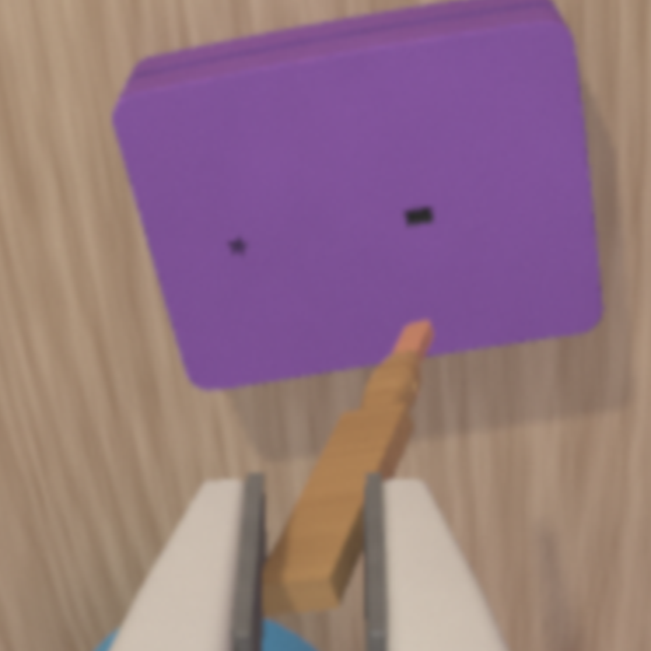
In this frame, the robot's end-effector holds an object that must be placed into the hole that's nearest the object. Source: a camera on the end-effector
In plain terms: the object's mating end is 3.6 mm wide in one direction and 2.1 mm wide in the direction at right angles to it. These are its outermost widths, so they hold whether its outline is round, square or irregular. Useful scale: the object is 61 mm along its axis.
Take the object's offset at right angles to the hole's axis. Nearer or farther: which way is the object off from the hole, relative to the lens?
Farther
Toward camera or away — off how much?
3.4 mm away from the camera.
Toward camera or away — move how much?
3.4 mm toward the camera.
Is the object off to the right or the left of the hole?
It's off to the left.
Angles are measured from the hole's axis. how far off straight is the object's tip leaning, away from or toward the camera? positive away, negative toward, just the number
+4°
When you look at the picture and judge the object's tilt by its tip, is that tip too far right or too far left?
The tip is too far right.
